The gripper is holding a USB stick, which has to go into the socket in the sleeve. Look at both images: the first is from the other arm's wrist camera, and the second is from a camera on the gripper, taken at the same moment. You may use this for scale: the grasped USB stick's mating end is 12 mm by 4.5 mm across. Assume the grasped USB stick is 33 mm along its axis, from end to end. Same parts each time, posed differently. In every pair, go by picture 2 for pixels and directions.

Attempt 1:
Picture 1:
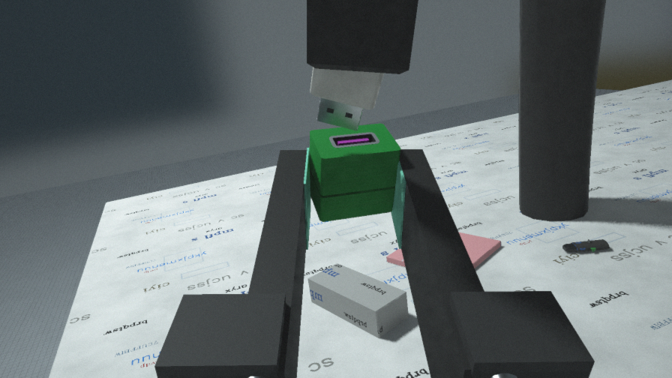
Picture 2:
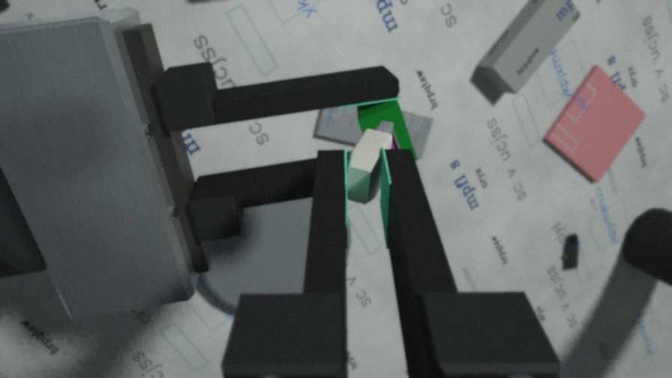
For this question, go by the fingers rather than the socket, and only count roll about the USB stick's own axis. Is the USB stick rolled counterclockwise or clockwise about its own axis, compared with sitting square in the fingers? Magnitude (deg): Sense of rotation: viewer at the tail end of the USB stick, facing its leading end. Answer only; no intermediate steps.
4 degrees clockwise
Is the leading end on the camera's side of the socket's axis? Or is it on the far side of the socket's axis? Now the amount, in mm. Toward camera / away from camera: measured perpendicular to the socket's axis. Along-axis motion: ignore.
5 mm to the camera's side
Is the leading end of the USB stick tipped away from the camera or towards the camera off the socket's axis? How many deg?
3 degrees towards
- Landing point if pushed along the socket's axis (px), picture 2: [384, 128]
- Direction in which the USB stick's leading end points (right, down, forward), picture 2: [0.35, -0.56, 0.75]
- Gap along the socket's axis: 7 mm

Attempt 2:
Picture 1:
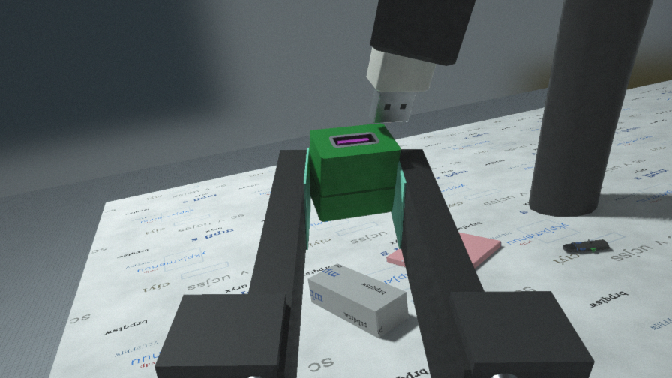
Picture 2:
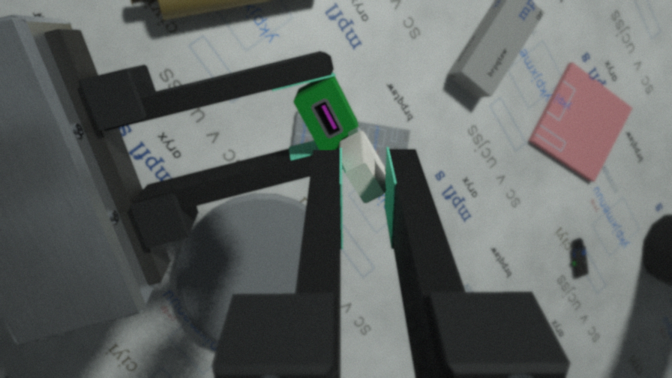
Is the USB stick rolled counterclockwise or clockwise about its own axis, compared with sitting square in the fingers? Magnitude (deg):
29 degrees counterclockwise
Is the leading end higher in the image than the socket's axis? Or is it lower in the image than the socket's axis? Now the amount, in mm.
9 mm lower
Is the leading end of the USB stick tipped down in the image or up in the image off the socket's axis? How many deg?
7 degrees up
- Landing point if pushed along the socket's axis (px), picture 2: [360, 140]
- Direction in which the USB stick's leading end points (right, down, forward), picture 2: [0.01, -0.48, 0.88]
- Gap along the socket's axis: 2 mm

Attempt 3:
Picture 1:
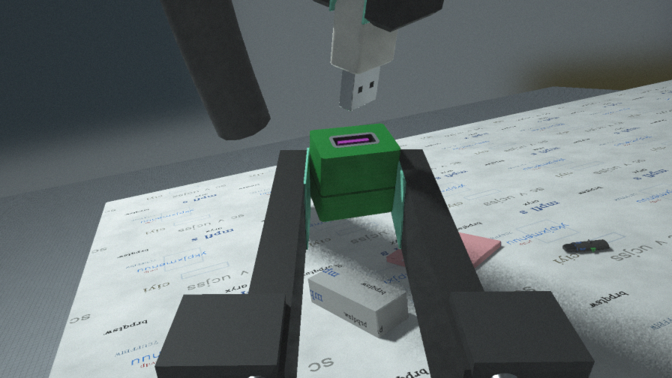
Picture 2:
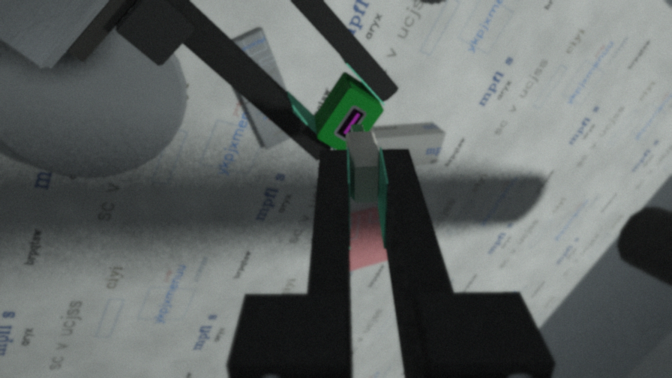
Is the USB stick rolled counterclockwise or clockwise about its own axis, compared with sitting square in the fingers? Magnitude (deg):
0 degrees
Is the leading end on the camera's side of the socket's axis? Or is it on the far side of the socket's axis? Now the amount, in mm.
2 mm to the far side
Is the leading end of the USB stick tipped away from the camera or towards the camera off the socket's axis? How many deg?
2 degrees towards
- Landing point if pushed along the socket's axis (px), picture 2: [353, 127]
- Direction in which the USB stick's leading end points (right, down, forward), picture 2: [-0.06, -0.52, 0.85]
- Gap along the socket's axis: 11 mm

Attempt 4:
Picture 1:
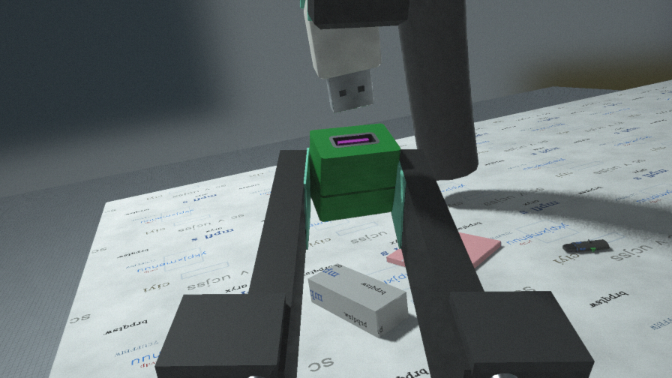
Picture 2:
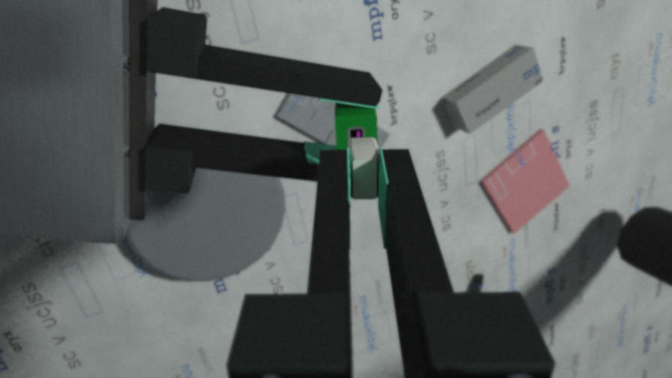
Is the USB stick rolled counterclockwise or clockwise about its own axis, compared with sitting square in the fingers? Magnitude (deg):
0 degrees
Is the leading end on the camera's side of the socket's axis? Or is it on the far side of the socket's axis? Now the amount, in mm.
1 mm to the camera's side
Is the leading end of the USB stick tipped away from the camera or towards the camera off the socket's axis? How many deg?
10 degrees away
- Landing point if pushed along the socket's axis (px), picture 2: [359, 141]
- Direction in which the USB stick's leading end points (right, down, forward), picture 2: [0.01, -0.32, 0.95]
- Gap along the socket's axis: 11 mm

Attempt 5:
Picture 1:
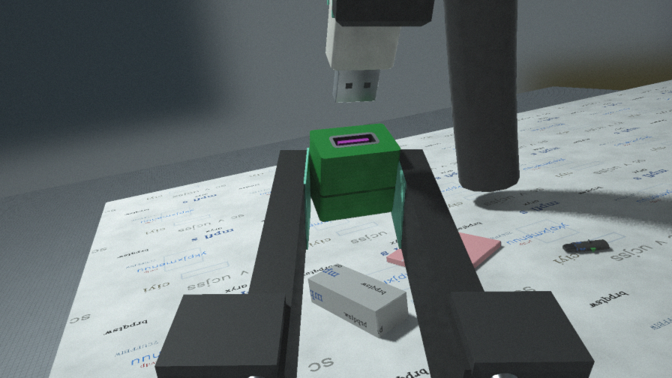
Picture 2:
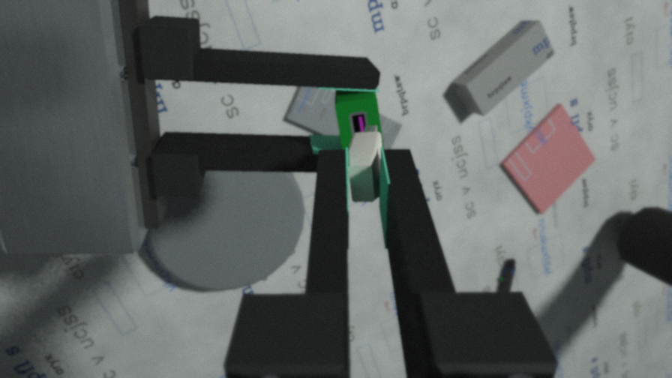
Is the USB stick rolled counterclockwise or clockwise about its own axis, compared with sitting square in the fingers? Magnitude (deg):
6 degrees counterclockwise
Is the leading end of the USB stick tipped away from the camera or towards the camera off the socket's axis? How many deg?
1 degree towards
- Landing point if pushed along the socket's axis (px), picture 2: [370, 128]
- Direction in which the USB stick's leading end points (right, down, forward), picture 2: [0.17, -0.50, 0.85]
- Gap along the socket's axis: 12 mm
